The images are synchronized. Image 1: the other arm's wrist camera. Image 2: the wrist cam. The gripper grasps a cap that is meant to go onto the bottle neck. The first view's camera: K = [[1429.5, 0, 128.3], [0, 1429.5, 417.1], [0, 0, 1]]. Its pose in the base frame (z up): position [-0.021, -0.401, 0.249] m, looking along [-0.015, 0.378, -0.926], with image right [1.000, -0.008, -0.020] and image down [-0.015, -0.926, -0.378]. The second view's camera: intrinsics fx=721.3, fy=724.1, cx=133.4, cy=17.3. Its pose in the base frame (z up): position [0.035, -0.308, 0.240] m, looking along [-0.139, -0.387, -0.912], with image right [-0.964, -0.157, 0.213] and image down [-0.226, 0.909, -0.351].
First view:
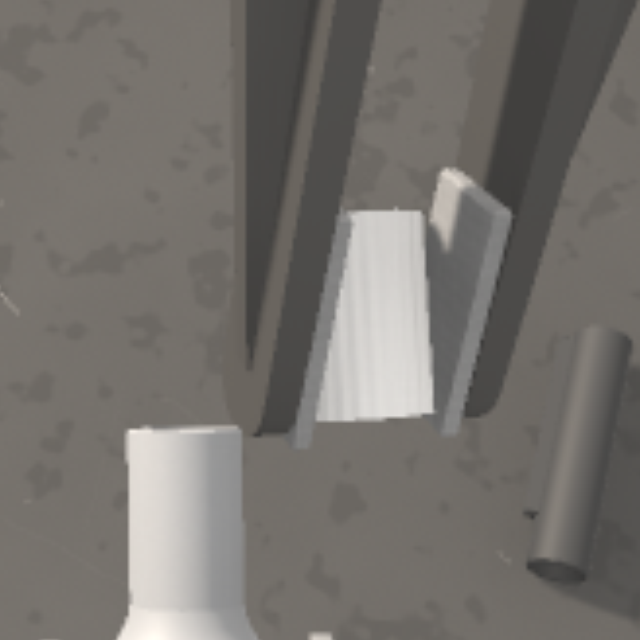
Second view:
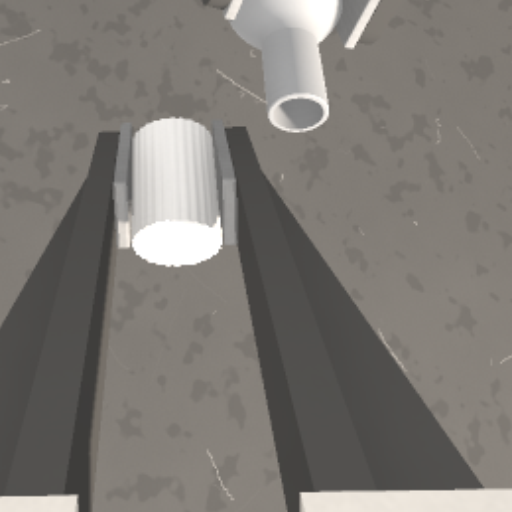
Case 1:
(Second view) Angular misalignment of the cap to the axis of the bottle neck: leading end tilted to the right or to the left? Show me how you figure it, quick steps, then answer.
Leading end at [172, 142]
20 mm back along its center line: [176, 235]
If it were straight, that would be at [170, 235]
The difference has a component of 6.4 px to the right
At about 5.61 px/mm, that's 6.4 / 5.61 = 1.1 mm
Its back end leans asin(1.1 / 20) = 3° that way, so its leading end points to the left
=> Left
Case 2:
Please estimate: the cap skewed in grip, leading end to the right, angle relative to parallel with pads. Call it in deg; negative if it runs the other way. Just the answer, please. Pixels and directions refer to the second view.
0
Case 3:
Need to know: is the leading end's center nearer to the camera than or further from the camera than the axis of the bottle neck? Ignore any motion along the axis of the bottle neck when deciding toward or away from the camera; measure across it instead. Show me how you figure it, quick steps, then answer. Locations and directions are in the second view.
The second view: leading end at [172, 142], bottle neck at [298, 114]
The first view: leading end at [360, 416], bottle neck at [184, 428]
Let g be the gap along the axis, d the offset away from the second view's camera, and s the offset to the right in the second view
s ≈ -24.2 mm
In the second view it looks 3.1 mm out along the axis: 0.79 g + 0.61 d + 0.07 s = 3.1
In the first view it looks 1.1 mm out along the axis: 1.0 g + 0.03 d - 0.01 s = 1.1
Solving: g = 0.6 mm, d = 7.0 mm
=> Further
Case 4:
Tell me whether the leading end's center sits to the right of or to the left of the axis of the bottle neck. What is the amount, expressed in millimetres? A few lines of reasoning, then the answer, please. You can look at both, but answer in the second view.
Leading end at [172, 142], bottle neck at [298, 114]
Gap along the axis ≈ 0.6 mm
Pushed straight on, it lands at [172, 140]
Its miss has a component of 126.8 px to the left
Scale that way ≈ 5.23 px/mm
Offset = 126.8 / 5.23 = 24.2 mm
=> Left, 24.2 mm
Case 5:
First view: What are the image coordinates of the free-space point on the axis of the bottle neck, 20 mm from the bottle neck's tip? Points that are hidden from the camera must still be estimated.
[181, 227]
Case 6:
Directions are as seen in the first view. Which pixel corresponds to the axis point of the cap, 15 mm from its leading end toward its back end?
[352, 280]
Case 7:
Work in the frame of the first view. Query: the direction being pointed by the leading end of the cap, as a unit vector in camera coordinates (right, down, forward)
[0.07, 1.00, 0.04]
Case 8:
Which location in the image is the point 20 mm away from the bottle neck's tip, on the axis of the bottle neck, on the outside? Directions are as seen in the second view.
[310, 208]
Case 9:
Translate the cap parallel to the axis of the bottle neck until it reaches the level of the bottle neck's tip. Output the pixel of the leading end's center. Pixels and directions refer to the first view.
[360, 421]
